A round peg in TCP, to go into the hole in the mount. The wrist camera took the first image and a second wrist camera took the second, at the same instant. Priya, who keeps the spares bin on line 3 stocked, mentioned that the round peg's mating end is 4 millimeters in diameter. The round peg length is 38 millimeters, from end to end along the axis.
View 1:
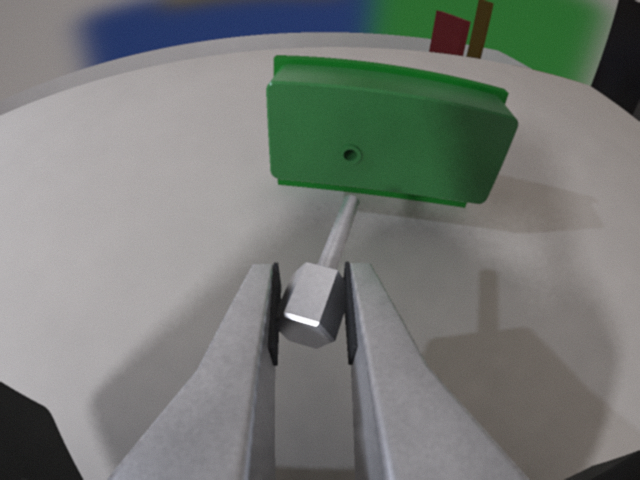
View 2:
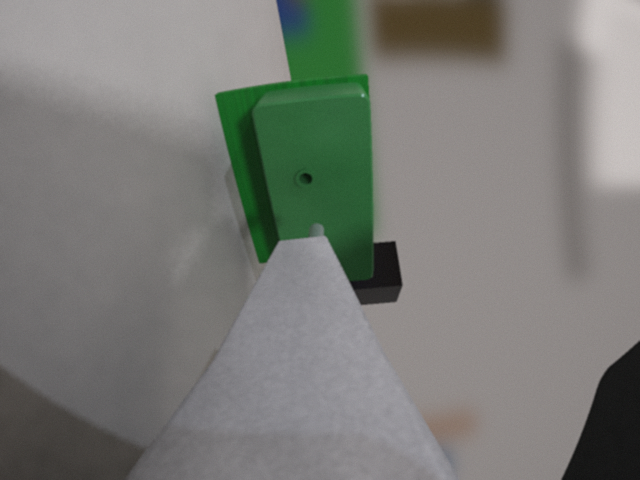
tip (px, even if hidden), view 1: (352, 200)
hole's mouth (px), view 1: (350, 155)
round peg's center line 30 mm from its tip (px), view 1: (315, 299)
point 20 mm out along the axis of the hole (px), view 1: (347, 194)
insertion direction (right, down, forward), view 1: [0.12, -0.73, 0.68]
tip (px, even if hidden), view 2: (316, 229)
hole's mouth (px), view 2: (305, 178)
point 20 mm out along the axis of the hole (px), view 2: (303, 212)
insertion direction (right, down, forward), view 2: [0.00, -0.63, 0.78]
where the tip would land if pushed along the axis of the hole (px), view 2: (317, 181)
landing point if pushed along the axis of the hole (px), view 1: (355, 145)
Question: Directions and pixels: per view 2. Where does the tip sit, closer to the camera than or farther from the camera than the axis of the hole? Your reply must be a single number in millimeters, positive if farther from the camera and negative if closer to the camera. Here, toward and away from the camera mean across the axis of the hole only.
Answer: +1
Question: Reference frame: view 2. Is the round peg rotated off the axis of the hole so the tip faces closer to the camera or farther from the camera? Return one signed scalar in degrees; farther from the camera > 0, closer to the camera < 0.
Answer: +10
